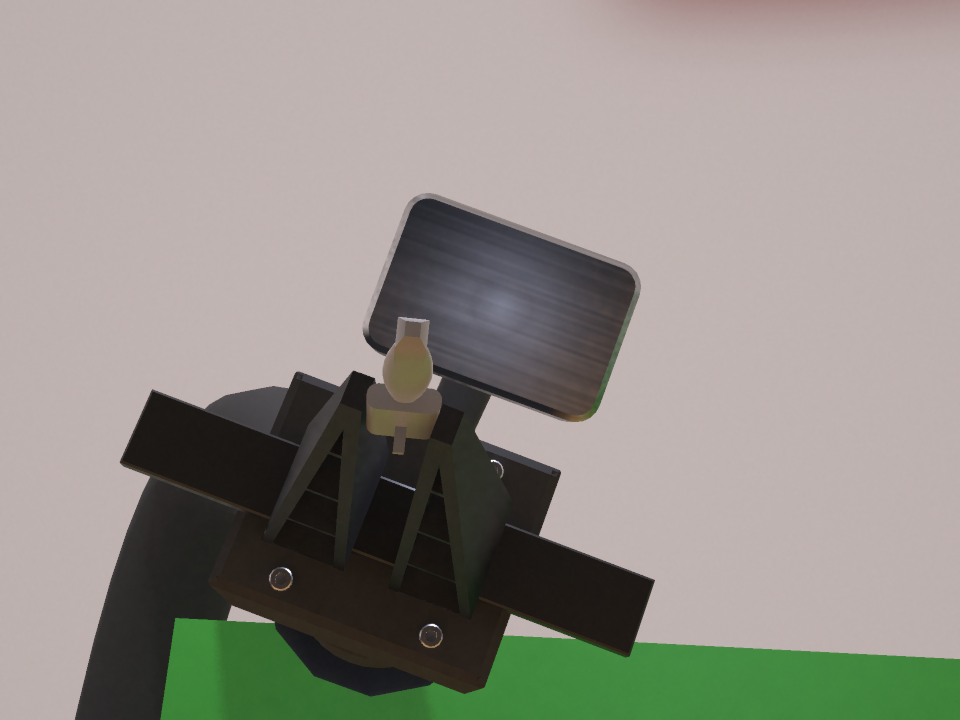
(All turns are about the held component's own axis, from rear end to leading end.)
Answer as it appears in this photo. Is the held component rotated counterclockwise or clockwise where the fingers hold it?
counterclockwise
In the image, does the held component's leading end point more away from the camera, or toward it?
toward
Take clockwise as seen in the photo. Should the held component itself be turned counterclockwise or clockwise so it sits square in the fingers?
clockwise
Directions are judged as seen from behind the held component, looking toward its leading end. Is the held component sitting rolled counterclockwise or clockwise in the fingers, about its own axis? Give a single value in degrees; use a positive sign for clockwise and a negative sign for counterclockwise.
15
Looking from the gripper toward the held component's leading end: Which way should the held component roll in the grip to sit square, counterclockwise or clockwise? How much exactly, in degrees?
counterclockwise, 15 deg
